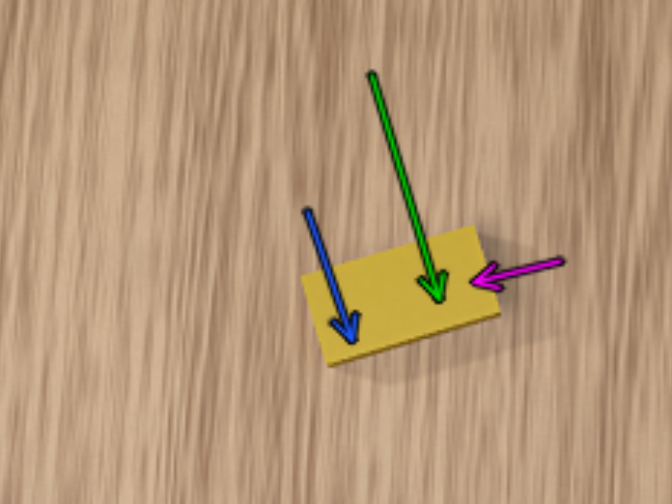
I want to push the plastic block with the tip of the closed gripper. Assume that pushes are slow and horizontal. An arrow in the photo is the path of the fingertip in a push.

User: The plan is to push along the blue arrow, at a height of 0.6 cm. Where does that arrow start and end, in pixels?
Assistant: From (307, 211) to (352, 340)

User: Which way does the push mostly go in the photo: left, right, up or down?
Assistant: down

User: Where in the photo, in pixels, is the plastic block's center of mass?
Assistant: (401, 296)

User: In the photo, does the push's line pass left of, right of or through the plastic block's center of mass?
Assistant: Left of it

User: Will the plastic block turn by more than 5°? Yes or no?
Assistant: Yes
